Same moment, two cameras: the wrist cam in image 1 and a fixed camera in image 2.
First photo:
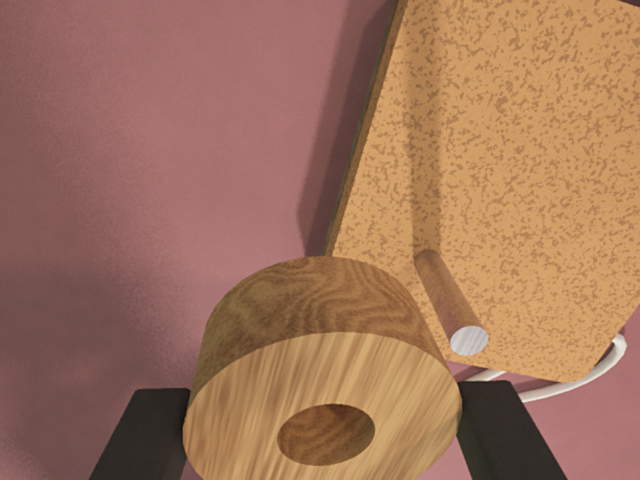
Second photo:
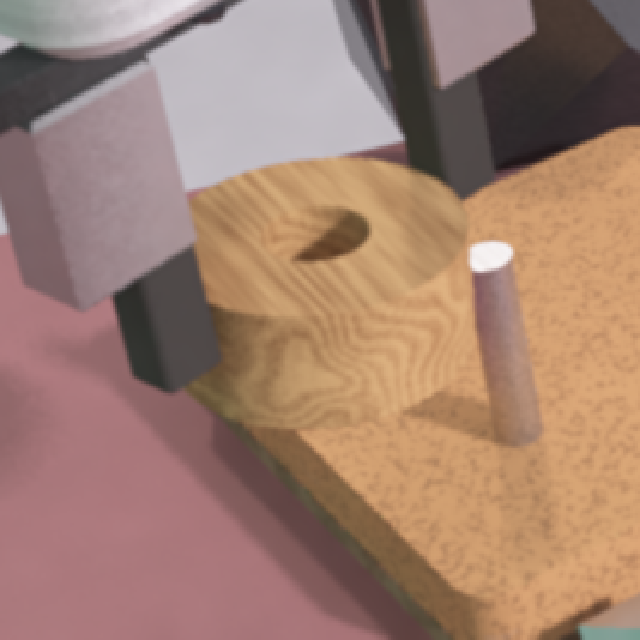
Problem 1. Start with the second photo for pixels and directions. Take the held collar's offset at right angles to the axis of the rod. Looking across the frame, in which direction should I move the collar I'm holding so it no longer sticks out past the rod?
To the right.

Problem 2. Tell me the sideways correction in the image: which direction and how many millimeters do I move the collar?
Right, 27 mm

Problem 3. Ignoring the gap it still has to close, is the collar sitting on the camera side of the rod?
Yes

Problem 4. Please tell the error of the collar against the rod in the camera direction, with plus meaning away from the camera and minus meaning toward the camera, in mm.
-19 mm

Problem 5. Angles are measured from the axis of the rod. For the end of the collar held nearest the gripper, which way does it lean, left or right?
right

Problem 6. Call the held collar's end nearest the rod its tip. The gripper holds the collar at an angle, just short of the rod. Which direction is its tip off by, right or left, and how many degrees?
Left, 6 degrees
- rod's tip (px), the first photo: [469, 341]
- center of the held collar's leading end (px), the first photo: [315, 348]
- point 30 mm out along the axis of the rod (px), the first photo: [540, 477]
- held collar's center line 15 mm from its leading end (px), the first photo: [323, 411]
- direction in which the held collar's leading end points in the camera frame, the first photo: [-0.10, -0.49, 0.86]
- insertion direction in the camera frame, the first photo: [-0.01, -0.44, 0.90]
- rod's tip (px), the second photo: [486, 256]
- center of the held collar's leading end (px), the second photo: [325, 344]
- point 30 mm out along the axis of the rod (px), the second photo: [456, 96]
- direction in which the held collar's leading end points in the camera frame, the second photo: [-0.03, 0.89, 0.45]
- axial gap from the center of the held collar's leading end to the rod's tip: 3 mm
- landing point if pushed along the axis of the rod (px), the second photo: [328, 358]
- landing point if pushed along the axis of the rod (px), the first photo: [315, 339]
